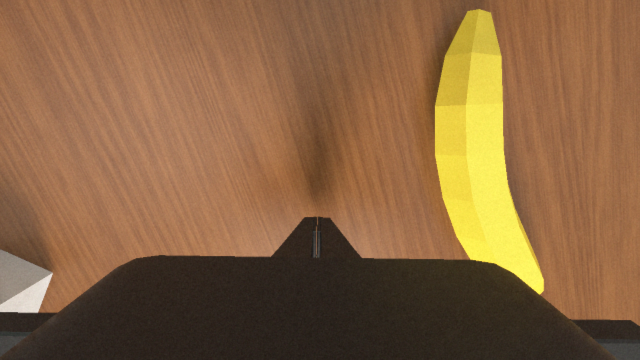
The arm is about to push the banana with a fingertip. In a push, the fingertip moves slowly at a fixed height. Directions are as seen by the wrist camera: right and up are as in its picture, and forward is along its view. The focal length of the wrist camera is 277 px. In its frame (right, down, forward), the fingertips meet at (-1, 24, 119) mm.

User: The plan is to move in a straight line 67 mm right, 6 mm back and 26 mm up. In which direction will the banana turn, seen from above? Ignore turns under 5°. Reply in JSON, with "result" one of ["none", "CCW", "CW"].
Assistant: {"result": "CW"}
